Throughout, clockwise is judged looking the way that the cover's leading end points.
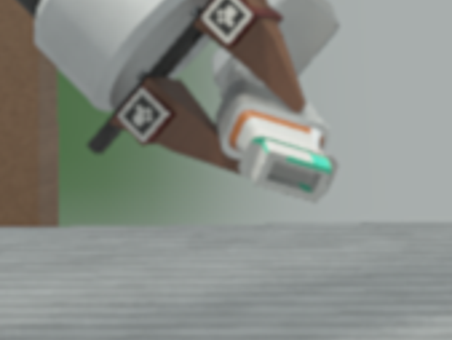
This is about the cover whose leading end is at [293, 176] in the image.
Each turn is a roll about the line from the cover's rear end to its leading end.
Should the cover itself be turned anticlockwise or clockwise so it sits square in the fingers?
Anticlockwise

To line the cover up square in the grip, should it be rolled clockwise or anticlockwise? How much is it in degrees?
Anticlockwise, 17.8°
